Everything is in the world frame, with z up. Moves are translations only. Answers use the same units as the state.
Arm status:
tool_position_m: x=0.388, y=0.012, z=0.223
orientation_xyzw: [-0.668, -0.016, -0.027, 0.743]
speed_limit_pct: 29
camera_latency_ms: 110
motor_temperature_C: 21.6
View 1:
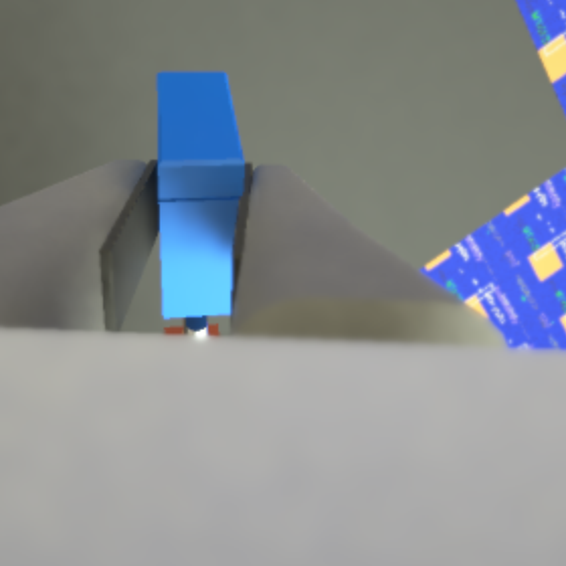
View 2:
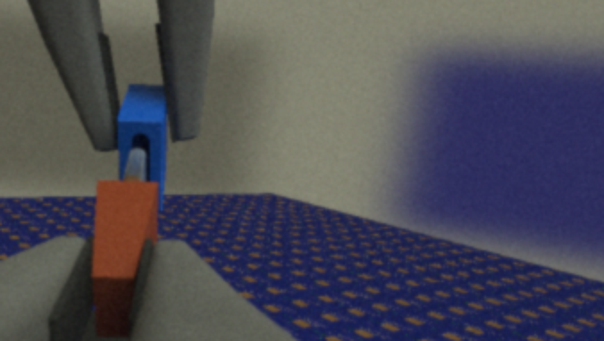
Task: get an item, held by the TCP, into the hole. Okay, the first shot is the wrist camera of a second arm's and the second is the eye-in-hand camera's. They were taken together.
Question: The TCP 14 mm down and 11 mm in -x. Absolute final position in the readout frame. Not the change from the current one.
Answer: x=0.377, y=0.012, z=0.209
